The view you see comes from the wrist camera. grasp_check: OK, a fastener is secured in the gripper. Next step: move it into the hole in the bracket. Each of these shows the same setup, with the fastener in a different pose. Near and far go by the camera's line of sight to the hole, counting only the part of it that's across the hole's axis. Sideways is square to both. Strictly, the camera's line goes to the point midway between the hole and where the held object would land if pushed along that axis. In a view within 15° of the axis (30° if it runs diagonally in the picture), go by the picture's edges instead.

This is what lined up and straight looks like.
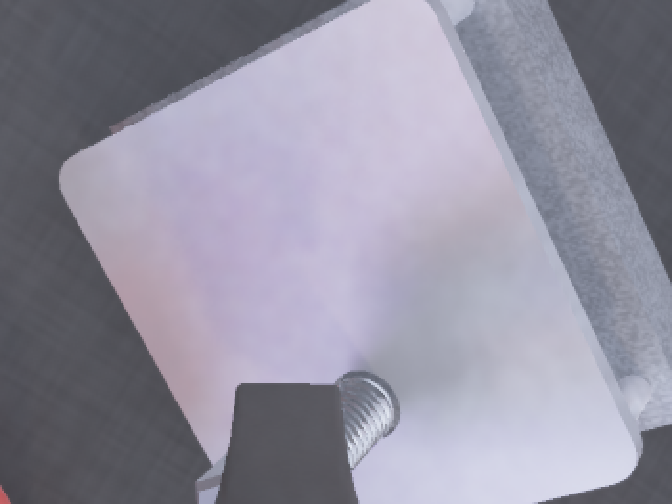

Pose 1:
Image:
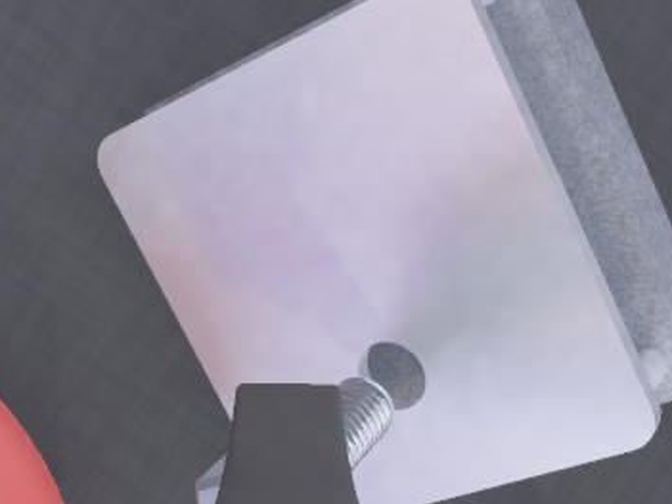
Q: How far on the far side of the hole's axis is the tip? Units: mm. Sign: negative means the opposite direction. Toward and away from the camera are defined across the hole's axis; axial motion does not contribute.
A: 0.0

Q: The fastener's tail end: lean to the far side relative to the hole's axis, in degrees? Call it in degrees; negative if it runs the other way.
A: 0.9
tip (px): [364, 405]
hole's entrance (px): [391, 376]
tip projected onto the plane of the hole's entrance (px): [392, 377]

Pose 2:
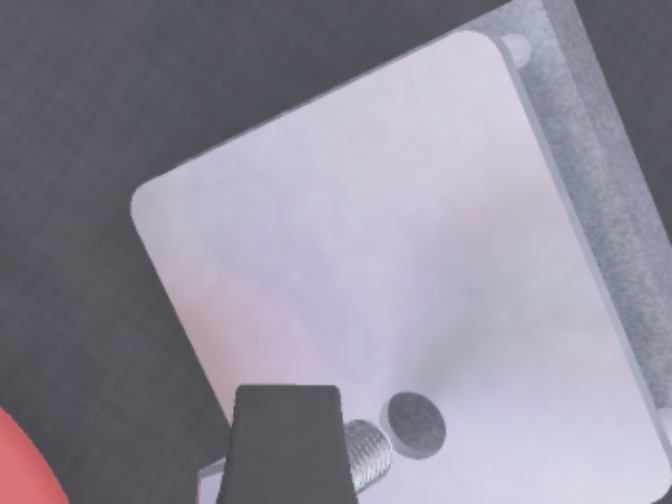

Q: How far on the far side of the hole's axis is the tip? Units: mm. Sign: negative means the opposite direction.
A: 1.4

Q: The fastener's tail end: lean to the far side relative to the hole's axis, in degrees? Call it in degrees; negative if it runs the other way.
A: -5.8
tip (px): [365, 450]
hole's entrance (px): [412, 425]
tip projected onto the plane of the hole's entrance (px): [397, 421]

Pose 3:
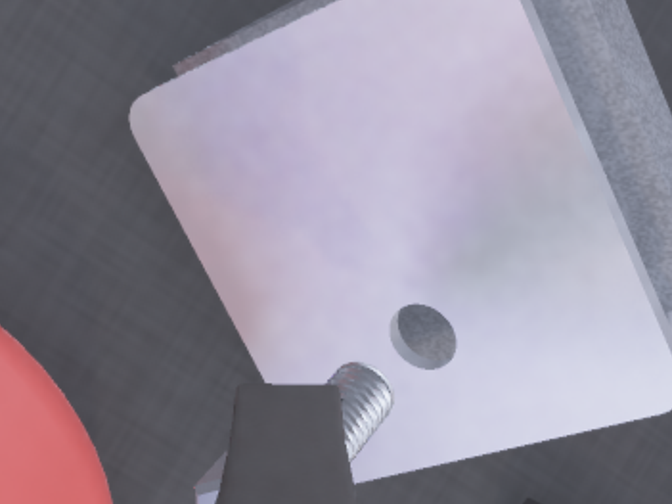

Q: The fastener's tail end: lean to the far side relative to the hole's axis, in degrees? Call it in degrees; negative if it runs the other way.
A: 2.1
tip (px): [365, 389]
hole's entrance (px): [422, 337]
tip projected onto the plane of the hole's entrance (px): [413, 334]

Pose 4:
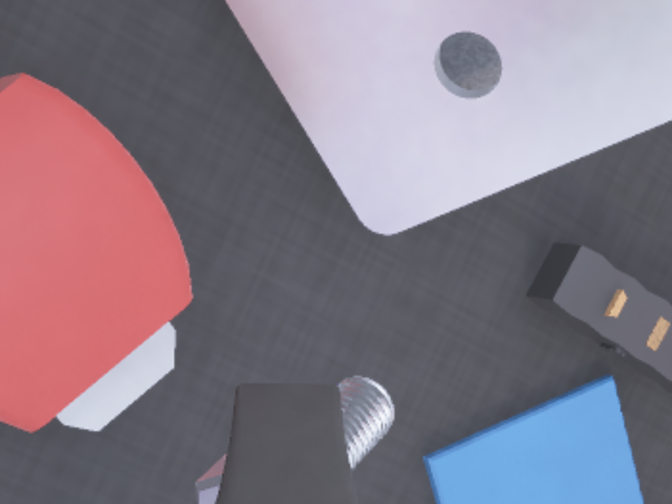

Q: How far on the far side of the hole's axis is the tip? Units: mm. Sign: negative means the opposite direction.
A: 26.7

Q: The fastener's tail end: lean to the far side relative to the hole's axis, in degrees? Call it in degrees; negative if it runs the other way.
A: -3.1
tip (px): [364, 405]
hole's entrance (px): [467, 65]
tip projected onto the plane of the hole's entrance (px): [460, 228]

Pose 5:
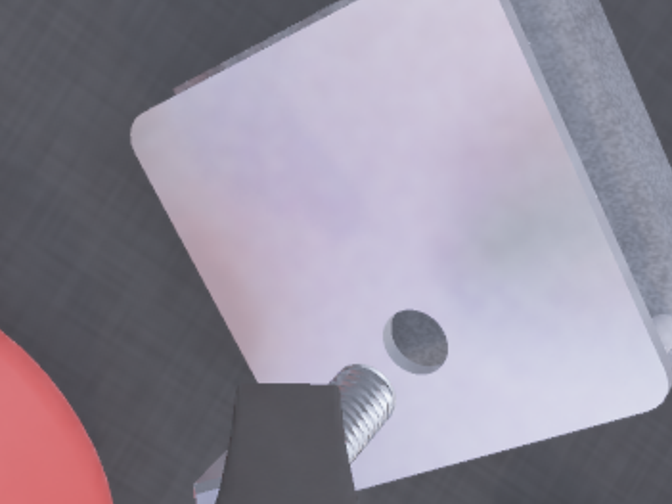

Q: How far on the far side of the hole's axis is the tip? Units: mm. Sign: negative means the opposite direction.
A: -3.3

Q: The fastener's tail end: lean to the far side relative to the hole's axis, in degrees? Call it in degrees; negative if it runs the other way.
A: 4.3
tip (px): [367, 391]
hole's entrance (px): [415, 342]
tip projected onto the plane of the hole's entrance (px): [427, 329]

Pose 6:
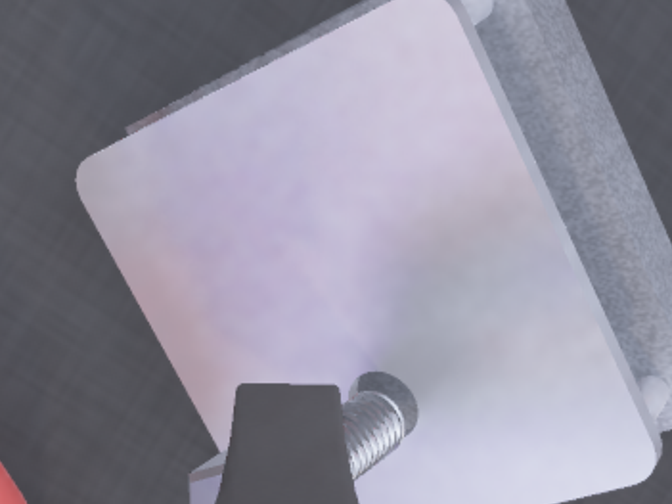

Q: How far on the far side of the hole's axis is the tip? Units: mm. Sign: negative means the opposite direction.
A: 1.5
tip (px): [377, 420]
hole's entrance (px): [382, 406]
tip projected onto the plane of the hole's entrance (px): [381, 416]

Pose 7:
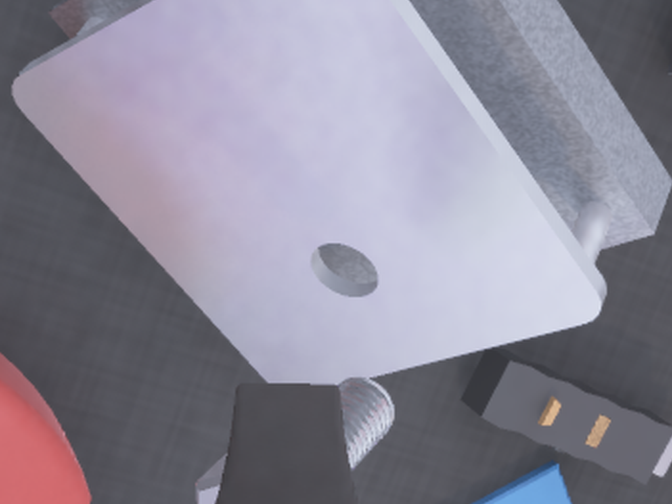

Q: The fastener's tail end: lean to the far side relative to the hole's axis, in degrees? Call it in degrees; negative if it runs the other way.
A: -17.0
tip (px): [364, 405]
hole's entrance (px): [344, 270]
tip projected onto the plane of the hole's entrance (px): [414, 301]
